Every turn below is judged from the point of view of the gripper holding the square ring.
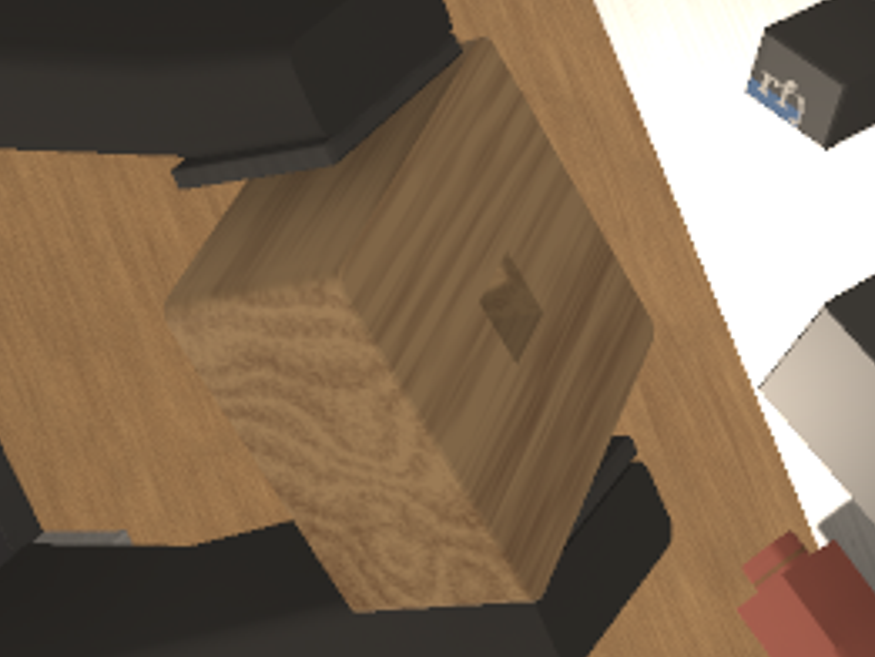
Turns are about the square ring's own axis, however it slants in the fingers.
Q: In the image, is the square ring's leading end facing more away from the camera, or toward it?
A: Toward
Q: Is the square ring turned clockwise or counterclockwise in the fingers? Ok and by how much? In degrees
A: Clockwise, 10°
